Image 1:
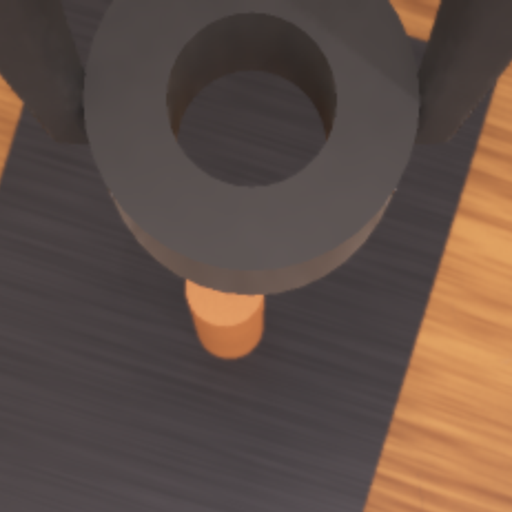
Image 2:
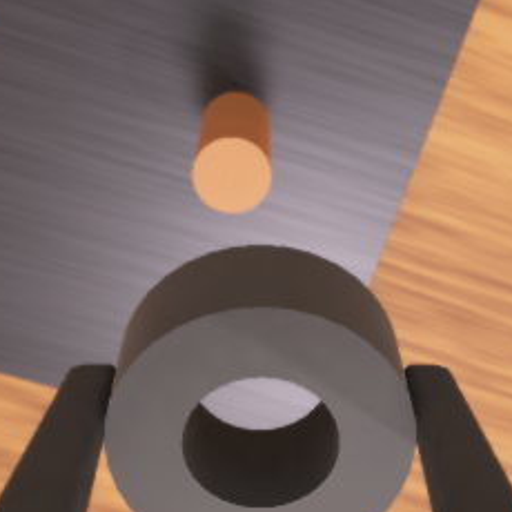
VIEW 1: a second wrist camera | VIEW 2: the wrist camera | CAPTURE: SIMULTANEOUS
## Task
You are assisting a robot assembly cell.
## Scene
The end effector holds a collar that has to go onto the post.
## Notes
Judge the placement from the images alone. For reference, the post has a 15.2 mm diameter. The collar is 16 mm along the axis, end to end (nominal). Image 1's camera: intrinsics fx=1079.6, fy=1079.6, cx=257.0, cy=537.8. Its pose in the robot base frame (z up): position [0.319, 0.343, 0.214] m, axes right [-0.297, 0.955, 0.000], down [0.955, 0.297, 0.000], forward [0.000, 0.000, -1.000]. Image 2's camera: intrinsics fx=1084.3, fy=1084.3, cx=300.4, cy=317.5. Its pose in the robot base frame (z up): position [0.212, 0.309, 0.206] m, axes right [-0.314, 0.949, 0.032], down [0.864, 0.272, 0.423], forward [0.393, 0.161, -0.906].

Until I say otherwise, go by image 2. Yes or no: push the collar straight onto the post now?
No. Tilt the collar's tail end 3° toward the viewer, pivoting on its leading end. Move the collar 0.0057 m to the left. Then push it straight on.
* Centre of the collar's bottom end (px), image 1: (251,146)
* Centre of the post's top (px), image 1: (224,287)
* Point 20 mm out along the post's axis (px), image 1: (221,260)
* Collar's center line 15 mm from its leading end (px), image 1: (251,104)
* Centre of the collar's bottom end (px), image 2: (260,370)
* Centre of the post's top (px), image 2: (231,175)
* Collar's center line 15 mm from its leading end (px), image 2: (260,438)
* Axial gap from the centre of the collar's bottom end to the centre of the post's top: 0.0785 m
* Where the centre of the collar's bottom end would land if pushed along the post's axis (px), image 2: (261,181)
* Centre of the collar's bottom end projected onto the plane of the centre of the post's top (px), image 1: (253,293)
